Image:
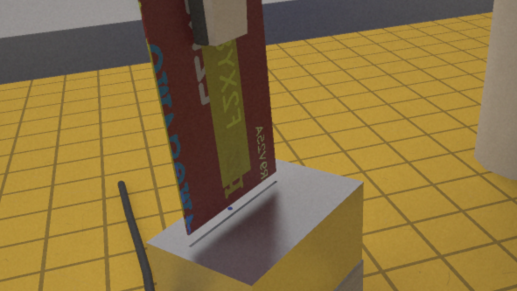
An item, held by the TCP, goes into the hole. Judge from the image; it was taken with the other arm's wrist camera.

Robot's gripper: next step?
It's lined up and straight, so guide it straight in.
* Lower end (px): (235, 200)
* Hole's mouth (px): (236, 211)
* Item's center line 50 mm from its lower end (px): (217, 74)
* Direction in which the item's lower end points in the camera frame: [0.06, 0.82, 0.57]
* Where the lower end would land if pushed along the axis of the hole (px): (237, 210)
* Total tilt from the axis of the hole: 0°
